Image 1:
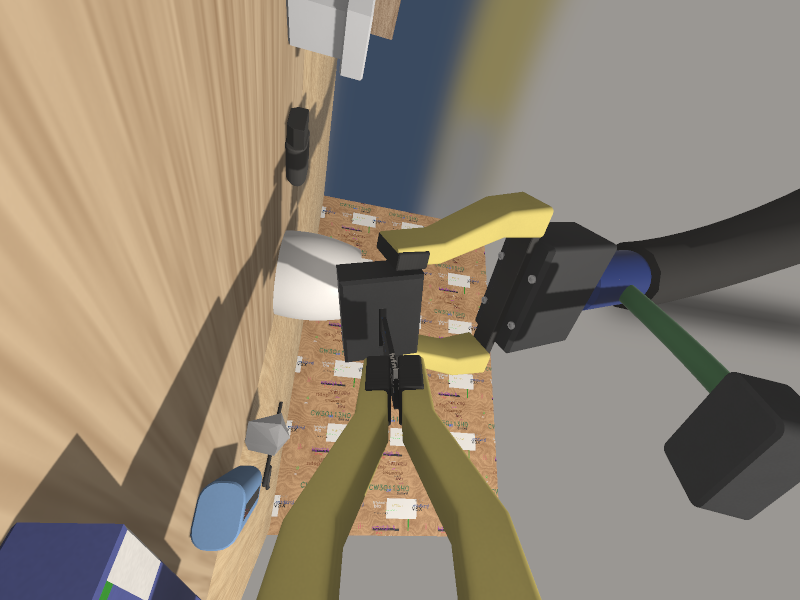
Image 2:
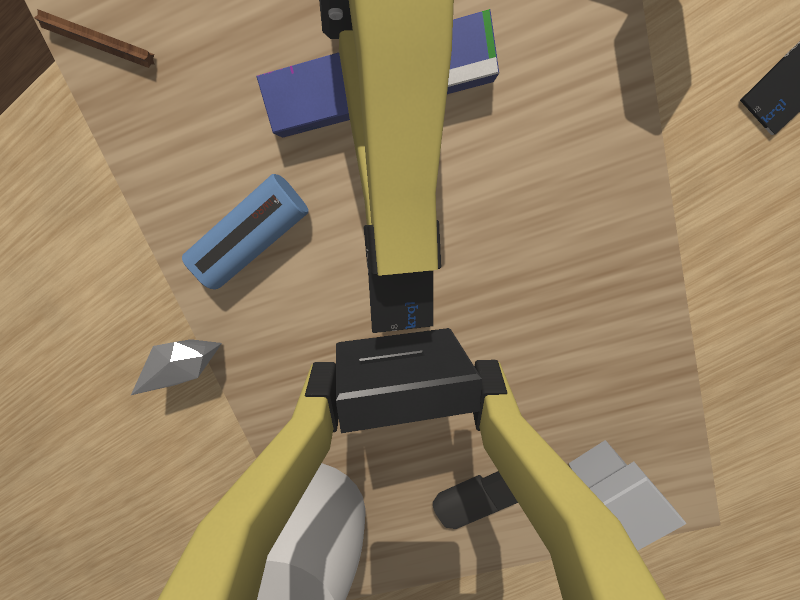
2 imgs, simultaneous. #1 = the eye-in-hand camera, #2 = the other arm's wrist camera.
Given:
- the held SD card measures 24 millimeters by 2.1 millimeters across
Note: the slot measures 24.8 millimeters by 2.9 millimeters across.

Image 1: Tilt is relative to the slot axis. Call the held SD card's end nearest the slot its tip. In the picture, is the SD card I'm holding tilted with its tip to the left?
No
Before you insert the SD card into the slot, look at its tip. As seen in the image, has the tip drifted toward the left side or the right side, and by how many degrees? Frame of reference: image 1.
The right side, 2.3 degrees
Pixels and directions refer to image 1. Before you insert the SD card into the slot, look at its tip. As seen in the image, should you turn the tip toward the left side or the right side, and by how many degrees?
The left side, 2.3 degrees
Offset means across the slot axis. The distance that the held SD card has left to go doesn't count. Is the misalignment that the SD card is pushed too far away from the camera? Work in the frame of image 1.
No
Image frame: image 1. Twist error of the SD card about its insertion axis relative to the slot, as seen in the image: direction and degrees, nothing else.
counterclockwise 2.2°
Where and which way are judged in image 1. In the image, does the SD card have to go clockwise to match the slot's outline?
Yes.
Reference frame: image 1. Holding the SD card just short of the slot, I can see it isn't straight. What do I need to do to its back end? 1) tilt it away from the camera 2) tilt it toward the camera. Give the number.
1
